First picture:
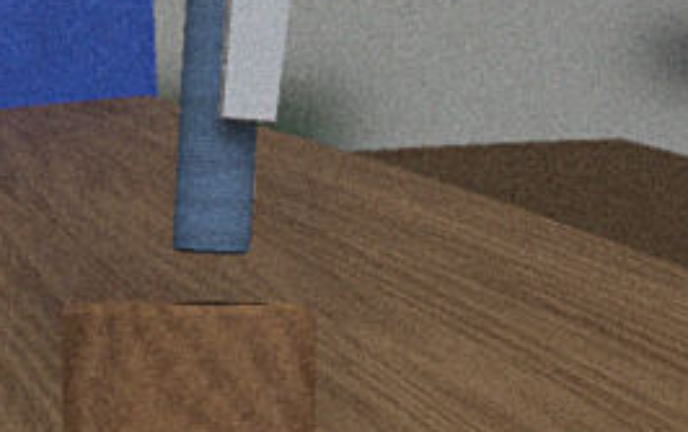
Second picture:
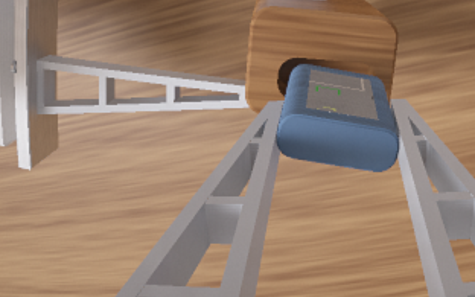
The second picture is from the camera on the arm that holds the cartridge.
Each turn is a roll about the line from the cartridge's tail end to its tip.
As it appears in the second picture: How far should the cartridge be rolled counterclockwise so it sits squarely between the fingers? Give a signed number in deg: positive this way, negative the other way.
+11
